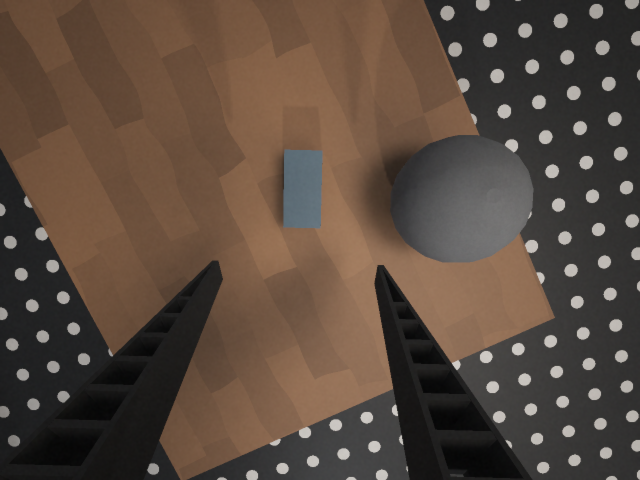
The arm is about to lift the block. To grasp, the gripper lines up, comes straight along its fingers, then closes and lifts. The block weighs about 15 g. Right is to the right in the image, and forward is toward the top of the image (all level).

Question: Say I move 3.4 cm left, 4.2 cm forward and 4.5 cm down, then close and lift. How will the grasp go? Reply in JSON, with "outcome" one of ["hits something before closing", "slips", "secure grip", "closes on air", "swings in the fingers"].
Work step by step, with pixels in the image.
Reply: Open fingertips: [190, 189] and [306, 192]
Their height above the table: 0.7 cm
Way in: a finger hits the block at [305, 211].
Answer: {"outcome": "hits something before closing"}

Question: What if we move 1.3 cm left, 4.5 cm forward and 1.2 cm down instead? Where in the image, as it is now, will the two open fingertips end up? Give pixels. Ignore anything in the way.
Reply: [201, 175] and [346, 179]

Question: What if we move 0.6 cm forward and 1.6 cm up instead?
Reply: [205, 262] and [384, 267]
